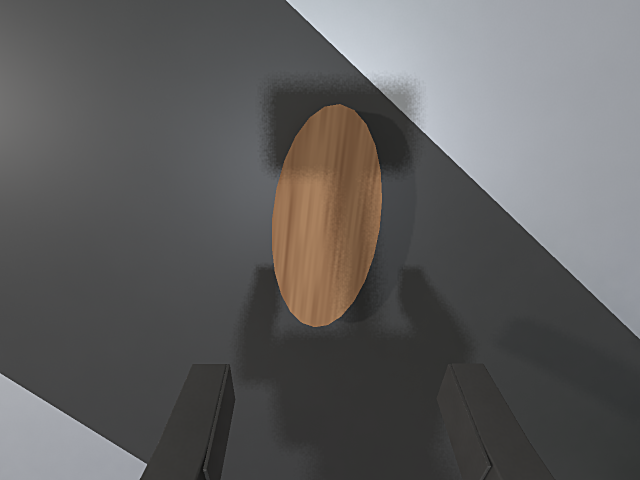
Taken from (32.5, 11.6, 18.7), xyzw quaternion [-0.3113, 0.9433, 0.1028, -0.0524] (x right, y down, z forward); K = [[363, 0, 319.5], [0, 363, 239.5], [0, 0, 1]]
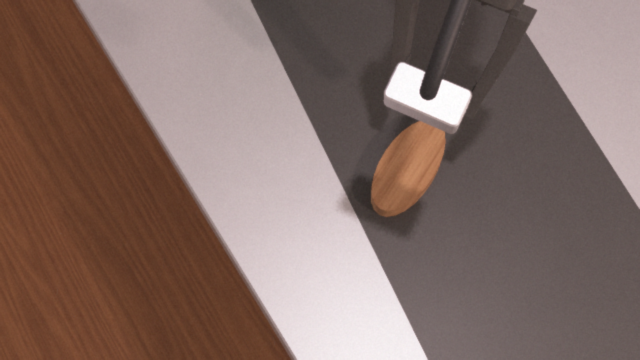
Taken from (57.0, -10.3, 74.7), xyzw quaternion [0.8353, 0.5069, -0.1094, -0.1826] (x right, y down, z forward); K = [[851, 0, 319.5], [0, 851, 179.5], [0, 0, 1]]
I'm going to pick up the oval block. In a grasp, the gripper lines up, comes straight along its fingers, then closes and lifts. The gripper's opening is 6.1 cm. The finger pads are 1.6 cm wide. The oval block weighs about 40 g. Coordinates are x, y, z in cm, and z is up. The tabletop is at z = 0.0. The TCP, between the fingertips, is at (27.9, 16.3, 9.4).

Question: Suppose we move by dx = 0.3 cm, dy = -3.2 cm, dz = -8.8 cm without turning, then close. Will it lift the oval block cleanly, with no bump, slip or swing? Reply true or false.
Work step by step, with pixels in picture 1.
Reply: Open fingertips: (297, 229) and (416, 230)
Their height above the table: 0.7 cm
Way in: a finger hits the oval block at (296, 254).
Answer: false

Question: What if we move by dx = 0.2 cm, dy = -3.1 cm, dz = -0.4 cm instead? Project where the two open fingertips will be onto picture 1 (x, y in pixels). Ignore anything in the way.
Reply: (291, 291) and (501, 292)

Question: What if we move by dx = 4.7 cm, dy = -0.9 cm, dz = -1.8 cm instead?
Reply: (132, 248) and (327, 251)

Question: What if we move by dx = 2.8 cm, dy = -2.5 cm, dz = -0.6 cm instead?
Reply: (200, 253) and (416, 255)

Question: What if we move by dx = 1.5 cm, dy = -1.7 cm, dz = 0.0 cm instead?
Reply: (222, 309) and (442, 310)
